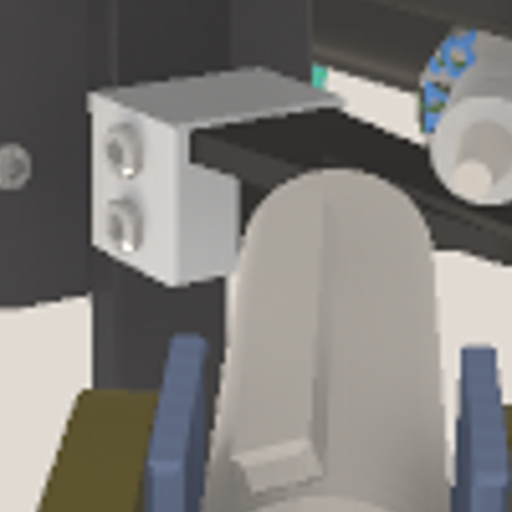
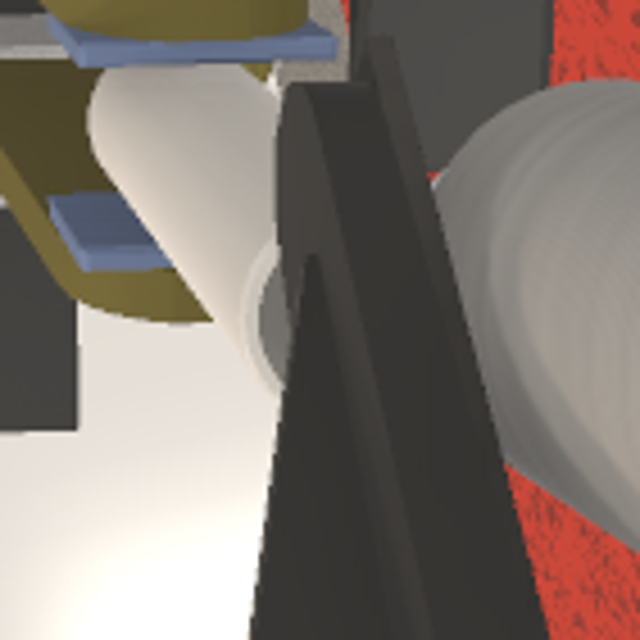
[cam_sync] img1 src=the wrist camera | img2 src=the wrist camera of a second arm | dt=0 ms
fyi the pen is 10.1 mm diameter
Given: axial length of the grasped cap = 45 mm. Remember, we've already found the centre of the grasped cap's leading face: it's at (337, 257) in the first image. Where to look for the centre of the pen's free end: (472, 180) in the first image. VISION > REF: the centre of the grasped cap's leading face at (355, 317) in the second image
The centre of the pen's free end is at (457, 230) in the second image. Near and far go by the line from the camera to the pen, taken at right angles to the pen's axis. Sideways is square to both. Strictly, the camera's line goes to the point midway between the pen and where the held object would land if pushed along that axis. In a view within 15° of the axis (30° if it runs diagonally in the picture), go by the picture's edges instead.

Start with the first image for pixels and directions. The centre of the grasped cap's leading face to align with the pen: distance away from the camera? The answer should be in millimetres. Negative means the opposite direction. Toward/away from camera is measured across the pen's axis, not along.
-3.5

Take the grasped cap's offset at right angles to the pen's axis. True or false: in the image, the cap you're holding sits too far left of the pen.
True

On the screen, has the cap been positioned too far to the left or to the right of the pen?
It has been positioned too far to the left.

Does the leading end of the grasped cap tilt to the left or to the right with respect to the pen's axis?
Left

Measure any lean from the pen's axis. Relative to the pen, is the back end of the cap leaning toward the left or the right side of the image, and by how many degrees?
Toward the right side, 12 degrees

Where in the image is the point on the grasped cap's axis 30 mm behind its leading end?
(328, 467)

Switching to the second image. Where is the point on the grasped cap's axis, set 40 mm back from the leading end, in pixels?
(187, 134)

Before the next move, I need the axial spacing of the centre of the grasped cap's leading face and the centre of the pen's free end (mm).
18.5 mm

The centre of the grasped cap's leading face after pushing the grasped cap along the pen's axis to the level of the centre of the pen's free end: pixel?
(451, 374)

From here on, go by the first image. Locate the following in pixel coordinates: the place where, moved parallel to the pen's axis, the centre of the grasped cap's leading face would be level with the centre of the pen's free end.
(386, 181)

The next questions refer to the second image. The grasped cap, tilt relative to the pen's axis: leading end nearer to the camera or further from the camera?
Further

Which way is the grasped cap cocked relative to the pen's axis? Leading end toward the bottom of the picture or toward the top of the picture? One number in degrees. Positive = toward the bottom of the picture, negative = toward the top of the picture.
8
